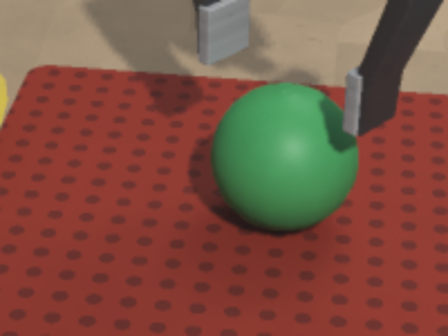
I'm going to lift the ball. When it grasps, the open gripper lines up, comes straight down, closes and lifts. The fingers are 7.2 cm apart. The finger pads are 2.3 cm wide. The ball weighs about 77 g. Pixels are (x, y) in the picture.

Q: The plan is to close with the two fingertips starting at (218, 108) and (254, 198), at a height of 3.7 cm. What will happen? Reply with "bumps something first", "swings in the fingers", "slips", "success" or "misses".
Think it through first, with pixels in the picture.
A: Way in: clear.
The fingers overlap it by 2.4 cm from their tips.
Width at the pads: 5.6 cm
Once gripped, the pads press on it about 20° from head-on.
Weight: about 77 g
Center of mass: (284, 156), 2.0 cm horizontally from the middle of where it's gripped
The pads can hold that.
Answer: success
